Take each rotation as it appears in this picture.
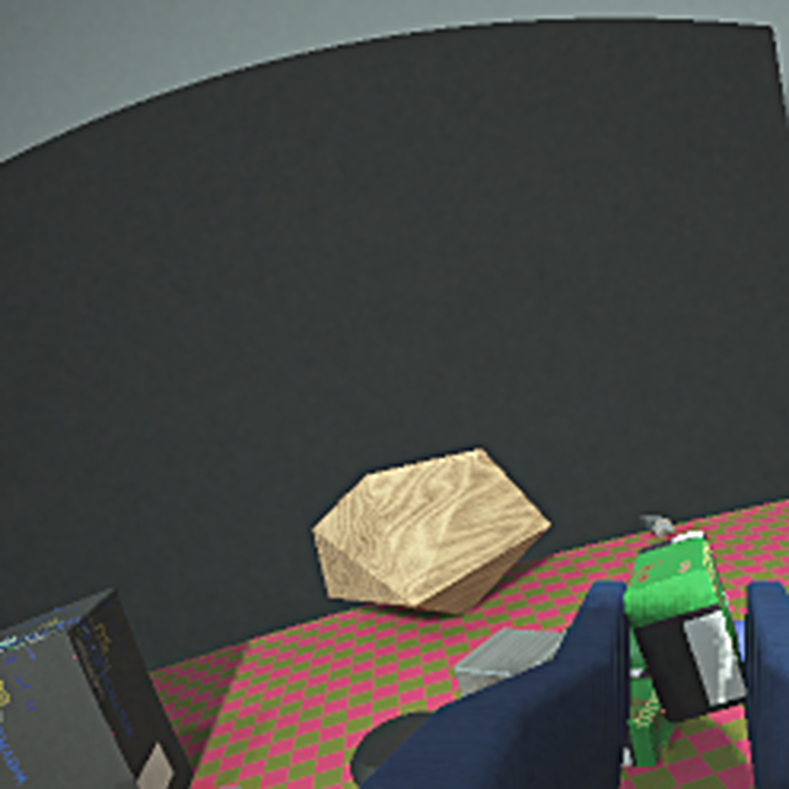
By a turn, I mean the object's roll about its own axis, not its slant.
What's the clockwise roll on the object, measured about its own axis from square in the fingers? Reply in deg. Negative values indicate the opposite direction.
-18
